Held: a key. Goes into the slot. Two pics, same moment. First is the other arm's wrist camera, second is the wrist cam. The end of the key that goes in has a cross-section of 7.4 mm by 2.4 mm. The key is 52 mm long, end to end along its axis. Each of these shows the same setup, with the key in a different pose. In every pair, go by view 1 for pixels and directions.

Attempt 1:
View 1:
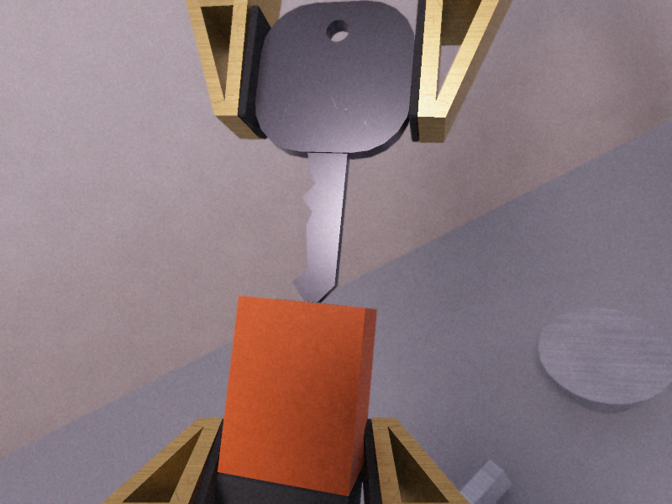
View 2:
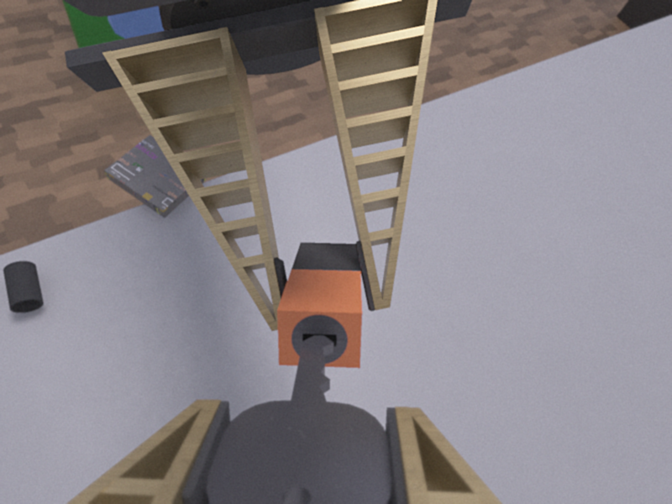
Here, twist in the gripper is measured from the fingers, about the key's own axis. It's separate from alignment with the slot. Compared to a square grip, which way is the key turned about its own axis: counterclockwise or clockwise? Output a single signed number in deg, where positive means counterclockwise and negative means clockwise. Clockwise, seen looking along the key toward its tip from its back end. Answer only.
0
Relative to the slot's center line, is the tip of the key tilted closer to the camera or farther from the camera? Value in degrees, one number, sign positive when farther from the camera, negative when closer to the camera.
0
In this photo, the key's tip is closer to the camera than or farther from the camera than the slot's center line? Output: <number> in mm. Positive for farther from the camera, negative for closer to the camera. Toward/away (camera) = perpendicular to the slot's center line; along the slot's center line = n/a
0.0
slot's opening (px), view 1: (312, 303)
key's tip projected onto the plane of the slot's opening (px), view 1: (312, 303)

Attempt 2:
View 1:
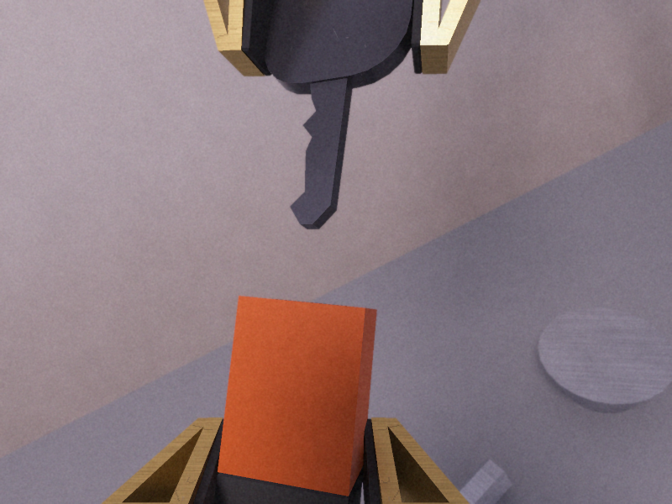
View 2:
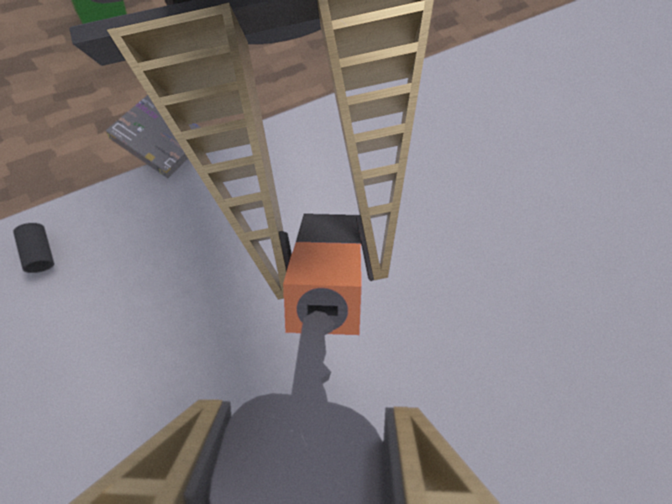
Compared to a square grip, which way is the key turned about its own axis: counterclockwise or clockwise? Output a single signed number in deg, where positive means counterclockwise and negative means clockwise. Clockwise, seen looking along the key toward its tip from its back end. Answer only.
-13
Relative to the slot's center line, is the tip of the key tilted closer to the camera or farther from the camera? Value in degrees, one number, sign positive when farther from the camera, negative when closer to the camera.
-7
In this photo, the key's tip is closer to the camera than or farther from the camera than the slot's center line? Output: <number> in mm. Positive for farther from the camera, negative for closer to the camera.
-5.6
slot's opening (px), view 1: (312, 303)
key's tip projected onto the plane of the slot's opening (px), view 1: (301, 301)

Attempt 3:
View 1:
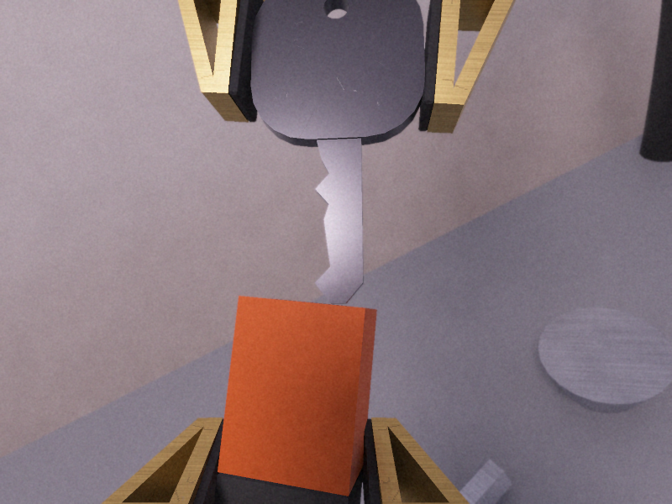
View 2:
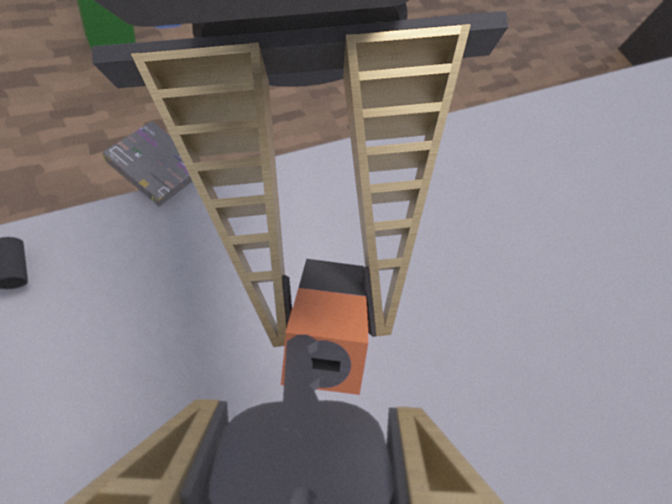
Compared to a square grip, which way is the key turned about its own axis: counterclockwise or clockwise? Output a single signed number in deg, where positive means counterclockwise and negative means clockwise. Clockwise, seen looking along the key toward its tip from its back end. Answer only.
0
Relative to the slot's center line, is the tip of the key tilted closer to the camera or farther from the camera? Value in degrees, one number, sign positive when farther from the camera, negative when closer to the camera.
-1
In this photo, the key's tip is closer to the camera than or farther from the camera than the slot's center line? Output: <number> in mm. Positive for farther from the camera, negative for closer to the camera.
-7.6
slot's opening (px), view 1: (312, 303)
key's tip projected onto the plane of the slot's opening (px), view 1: (338, 305)

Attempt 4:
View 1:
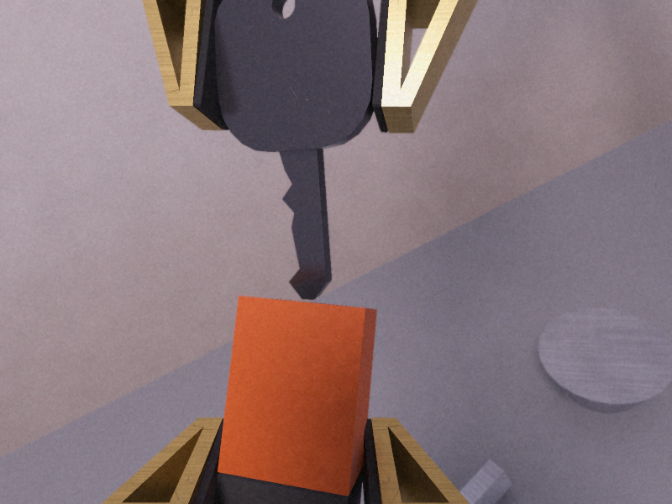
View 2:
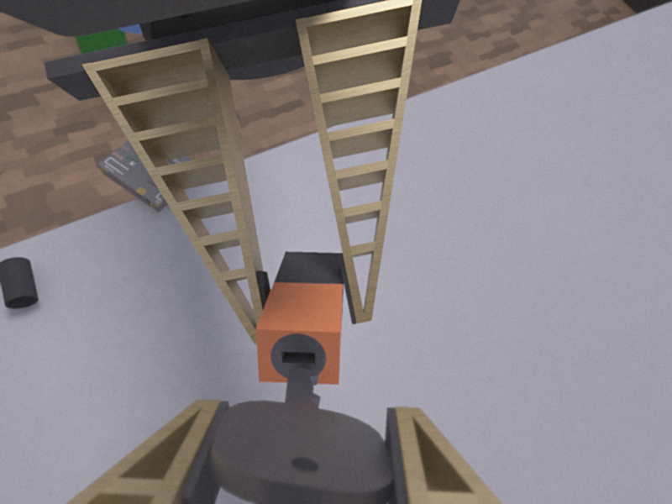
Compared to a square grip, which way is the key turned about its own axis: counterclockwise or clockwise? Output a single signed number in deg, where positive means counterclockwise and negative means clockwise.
-10
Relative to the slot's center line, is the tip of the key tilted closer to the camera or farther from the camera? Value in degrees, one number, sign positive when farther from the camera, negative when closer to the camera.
17
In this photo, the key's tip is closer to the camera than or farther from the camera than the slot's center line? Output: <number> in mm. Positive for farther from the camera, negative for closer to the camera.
4.0
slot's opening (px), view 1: (312, 303)
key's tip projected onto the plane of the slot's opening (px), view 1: (310, 302)

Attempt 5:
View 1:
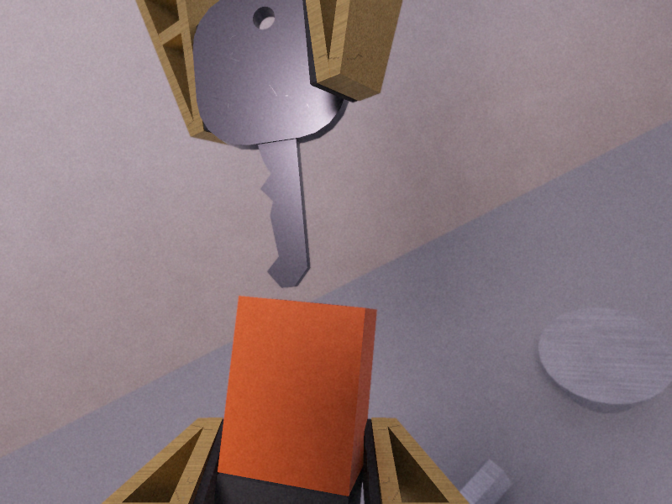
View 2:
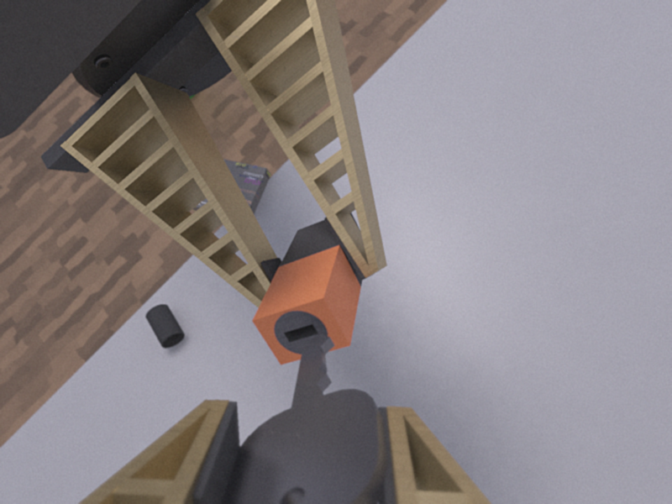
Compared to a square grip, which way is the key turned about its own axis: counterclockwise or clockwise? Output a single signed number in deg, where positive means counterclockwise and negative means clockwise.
27
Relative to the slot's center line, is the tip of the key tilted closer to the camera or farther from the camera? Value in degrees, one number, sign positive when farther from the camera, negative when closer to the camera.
3
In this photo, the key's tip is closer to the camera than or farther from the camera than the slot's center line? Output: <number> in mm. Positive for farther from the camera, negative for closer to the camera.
3.2
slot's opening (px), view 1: (312, 303)
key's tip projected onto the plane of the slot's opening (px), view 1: (288, 300)
